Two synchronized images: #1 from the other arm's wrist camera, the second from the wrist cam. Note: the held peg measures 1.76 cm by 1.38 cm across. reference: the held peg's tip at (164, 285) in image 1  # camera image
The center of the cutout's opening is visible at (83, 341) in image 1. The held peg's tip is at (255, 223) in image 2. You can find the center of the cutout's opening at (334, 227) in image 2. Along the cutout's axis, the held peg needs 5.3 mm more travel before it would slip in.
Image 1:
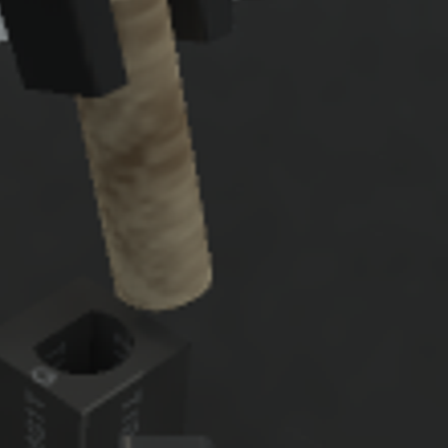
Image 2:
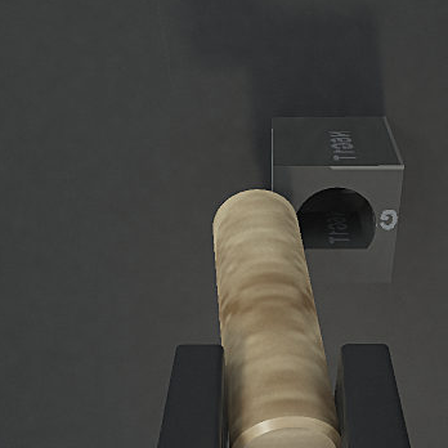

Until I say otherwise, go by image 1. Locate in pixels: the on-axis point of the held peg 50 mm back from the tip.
(118, 37)

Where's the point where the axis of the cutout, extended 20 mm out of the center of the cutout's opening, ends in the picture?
(84, 251)

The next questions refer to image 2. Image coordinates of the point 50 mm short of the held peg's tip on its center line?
(279, 402)

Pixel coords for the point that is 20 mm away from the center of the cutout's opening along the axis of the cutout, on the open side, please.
(341, 272)

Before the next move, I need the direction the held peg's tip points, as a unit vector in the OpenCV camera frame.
[-0.09, -0.75, 0.65]

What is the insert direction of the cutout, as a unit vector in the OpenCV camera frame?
[0.01, -0.64, 0.77]

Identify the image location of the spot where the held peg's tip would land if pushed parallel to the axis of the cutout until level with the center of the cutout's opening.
(255, 212)

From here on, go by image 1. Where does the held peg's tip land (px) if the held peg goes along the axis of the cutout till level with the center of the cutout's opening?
(162, 308)

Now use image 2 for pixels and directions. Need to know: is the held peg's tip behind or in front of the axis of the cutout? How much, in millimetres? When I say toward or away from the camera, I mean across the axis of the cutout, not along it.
In front, 4.8 mm

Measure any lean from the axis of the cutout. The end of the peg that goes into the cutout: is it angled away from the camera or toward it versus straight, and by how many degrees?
Toward the camera, 10°

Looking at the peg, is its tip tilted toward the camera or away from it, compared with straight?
toward

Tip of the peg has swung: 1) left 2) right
1

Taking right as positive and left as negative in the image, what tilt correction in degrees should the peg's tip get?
4°

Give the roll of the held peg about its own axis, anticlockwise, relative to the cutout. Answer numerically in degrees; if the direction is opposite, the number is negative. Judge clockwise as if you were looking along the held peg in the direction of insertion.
0
